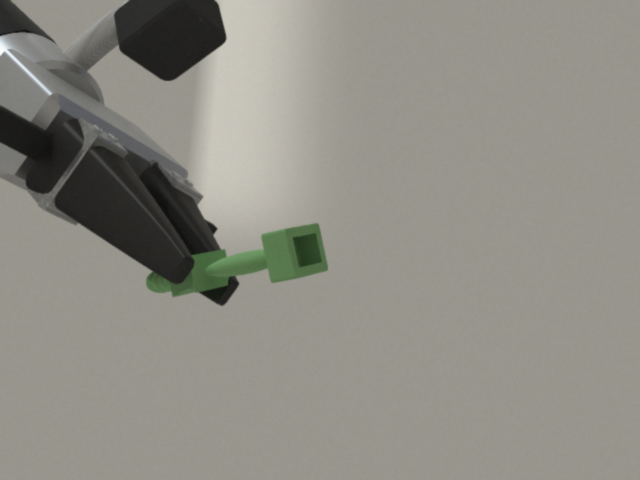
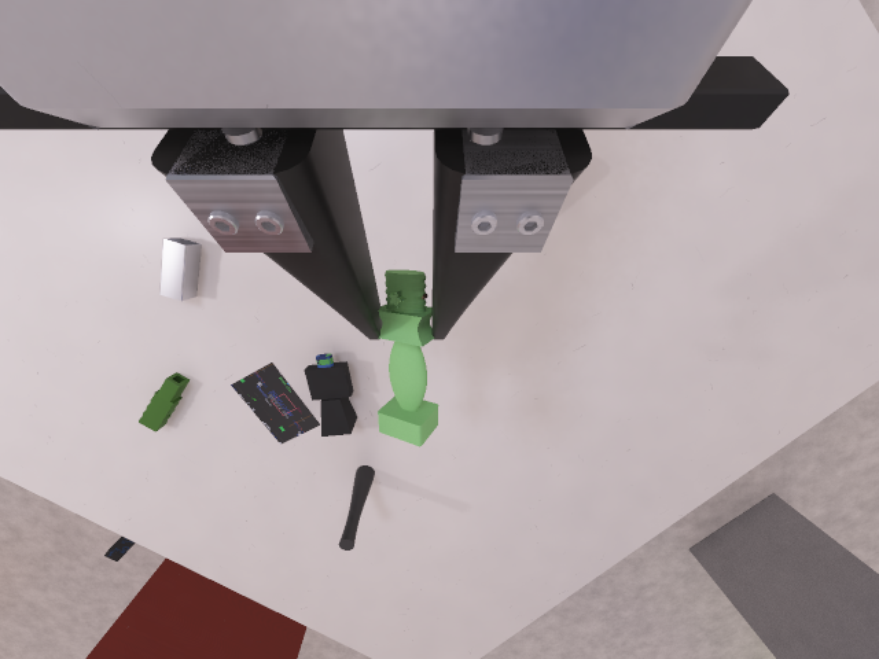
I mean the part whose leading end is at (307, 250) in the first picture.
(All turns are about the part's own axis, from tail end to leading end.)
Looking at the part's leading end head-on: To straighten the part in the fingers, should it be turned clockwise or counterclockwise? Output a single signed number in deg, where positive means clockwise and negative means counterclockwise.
27
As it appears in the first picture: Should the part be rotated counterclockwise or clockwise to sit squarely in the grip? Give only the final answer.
clockwise
